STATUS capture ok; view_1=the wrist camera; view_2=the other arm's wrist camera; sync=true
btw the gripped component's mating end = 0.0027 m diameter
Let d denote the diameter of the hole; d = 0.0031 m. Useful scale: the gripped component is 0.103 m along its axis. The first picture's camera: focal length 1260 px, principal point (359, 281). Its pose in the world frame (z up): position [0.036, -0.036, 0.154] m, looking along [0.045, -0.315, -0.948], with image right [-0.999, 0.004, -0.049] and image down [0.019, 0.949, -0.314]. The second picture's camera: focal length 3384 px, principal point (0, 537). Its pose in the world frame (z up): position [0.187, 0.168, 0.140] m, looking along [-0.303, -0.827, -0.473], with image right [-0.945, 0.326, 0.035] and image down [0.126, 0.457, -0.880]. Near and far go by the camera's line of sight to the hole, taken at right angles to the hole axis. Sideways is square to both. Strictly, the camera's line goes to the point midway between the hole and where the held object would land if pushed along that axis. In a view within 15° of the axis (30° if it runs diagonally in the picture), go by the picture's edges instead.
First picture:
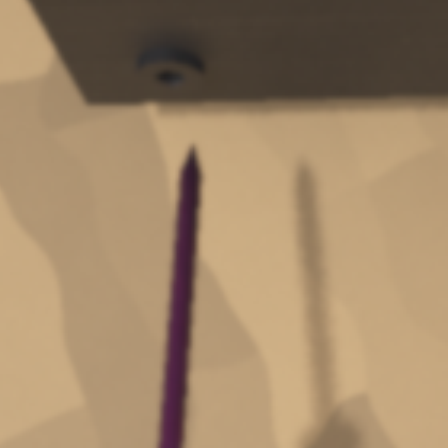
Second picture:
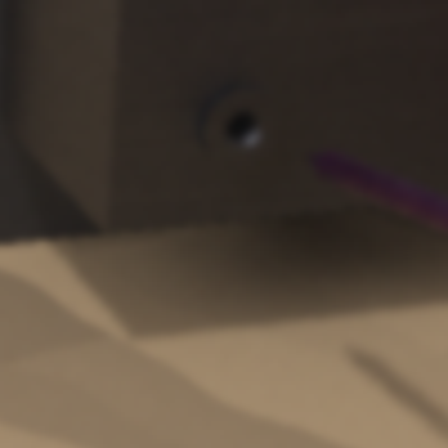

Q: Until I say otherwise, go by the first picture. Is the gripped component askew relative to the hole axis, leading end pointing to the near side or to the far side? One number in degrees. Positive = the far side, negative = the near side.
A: +11

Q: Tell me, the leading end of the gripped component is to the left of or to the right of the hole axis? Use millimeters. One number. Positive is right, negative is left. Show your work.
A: Leading end at (193, 144), hole at (169, 78)
Gap along the axis ≈ 8.5 mm
Pushed straight in, it lands at (195, 77)
Its miss has a component of 26.0 px right
Scale that way ≈ 8.75 px/mm
Offset = 26.0 / 8.75 = 3.0 mm
=> +3.0
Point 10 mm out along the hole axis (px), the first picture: (166, 157)
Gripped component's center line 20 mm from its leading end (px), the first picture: (181, 299)
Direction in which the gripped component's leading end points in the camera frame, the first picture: [0.00, -0.87, 0.49]
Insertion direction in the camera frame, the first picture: [0.00, -0.95, 0.31]
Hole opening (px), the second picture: (242, 128)
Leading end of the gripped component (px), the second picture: (309, 157)
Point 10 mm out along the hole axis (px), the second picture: (285, 167)
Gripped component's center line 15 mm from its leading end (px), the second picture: (380, 187)
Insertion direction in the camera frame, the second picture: [-0.33, -0.46, 0.83]
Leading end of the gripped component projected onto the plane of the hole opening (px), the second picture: (273, 124)
